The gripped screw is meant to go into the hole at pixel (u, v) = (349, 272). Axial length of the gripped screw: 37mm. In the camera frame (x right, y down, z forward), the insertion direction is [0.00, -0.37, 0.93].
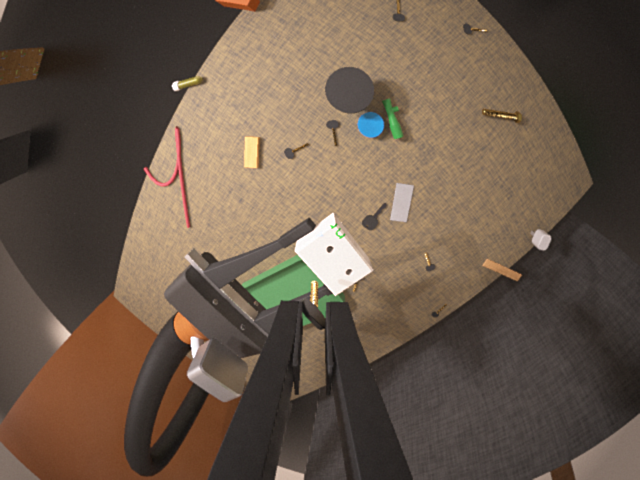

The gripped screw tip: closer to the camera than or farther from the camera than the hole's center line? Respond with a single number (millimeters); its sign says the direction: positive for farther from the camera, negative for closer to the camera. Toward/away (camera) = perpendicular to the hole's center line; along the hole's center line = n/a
-2.4
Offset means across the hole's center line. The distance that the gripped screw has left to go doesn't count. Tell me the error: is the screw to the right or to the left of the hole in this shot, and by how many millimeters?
To the left, 20.9 millimeters
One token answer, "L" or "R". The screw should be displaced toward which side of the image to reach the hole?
R
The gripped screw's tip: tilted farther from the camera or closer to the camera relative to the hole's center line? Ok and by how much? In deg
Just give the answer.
4° farther
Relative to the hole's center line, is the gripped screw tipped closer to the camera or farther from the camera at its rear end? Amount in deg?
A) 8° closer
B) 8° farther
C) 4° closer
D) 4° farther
C
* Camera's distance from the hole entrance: 16.3 cm
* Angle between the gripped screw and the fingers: 6°
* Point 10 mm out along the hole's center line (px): (351, 280)
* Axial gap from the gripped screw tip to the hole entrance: 13.8 mm
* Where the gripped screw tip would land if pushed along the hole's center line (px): (315, 272)
